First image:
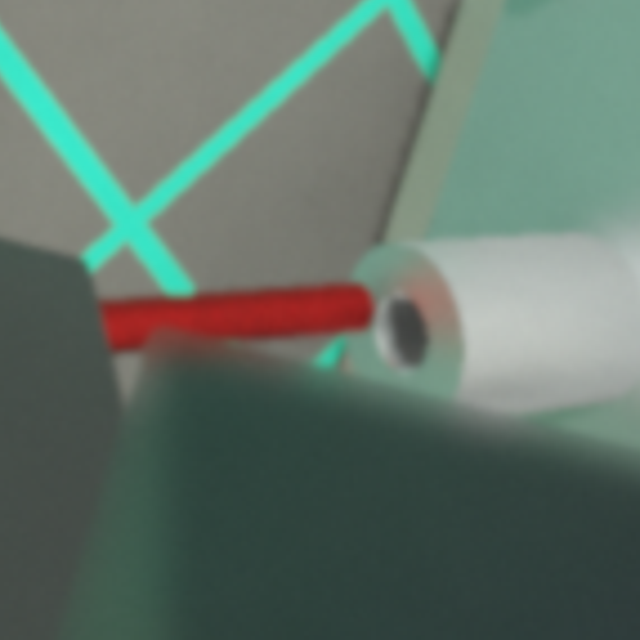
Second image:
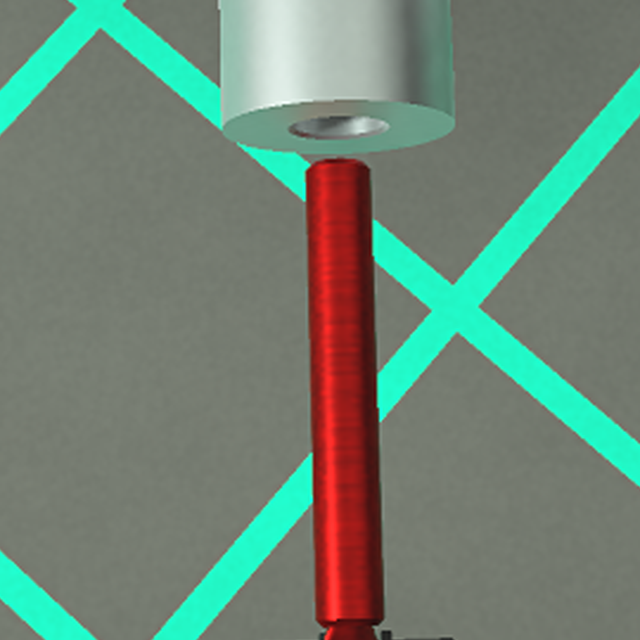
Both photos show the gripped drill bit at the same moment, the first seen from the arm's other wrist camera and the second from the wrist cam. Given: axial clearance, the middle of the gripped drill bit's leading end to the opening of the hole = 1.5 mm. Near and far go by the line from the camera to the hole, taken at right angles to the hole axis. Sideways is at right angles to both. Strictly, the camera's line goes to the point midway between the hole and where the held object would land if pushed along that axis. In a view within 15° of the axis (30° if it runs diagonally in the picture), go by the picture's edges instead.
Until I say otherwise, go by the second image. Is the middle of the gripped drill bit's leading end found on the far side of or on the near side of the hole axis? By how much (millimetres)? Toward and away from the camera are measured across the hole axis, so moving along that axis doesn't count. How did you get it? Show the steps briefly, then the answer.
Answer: The second image: leading end at [337, 163], hole at [338, 128]
The first image: leading end at [361, 306], hole at [401, 333]
Let g be the gap along the axis, d the offset away from the second image's camera, and s the offset to the right in the second image
s ≈ -0.1 mm
In the second image it looks 2.4 mm out along the axis: 0.97 g + 0.23 d = 2.4
In the first image it looks -2.6 mm across the axis (down is positive): -0.62 d + 0.79 s = -2.6
Solving: g = 1.5 mm, d = 4.1 mm
Answer: far side, 4.1 mm
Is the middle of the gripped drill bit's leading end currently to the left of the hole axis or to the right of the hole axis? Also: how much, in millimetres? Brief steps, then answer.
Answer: Leading end at [337, 163], hole at [338, 128]
Gap along the axis ≈ 1.5 mm
Pushed straight in, it lands at [337, 142]
Its miss has a component of 1.6 px left
Scale that way ≈ 14.71 px/mm
Offset = 1.6 / 14.71 = 0.1 mm
Answer: left, 0.1 mm
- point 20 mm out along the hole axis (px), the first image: [226, 349]
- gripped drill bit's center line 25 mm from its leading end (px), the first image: [138, 324]
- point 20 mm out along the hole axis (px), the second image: [346, 430]
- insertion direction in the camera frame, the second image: [-0.03, -0.96, 0.29]
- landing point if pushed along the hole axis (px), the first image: [374, 305]
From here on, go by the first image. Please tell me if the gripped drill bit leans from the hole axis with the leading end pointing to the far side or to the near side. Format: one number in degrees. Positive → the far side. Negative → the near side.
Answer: 0
